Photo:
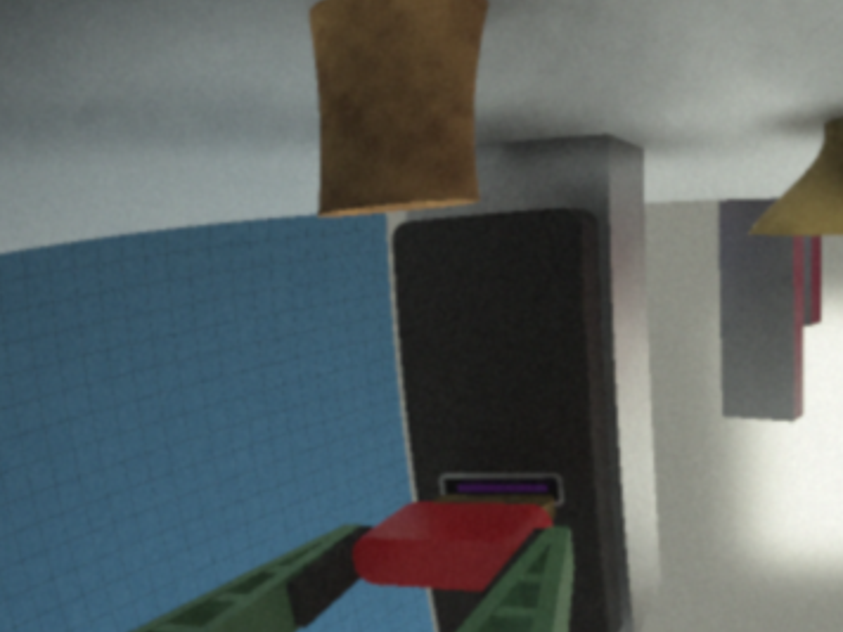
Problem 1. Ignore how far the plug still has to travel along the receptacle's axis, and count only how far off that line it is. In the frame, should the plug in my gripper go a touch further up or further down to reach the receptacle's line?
up
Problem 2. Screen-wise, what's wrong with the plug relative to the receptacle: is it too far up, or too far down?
It's too far down on the screen.
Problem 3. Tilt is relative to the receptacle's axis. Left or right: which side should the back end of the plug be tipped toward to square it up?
Right
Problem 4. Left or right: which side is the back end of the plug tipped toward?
Left
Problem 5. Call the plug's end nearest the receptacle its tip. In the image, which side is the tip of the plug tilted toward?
Right
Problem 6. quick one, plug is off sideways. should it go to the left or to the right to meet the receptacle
to the left
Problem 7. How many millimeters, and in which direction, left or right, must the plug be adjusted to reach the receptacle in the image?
1.7 mm, left
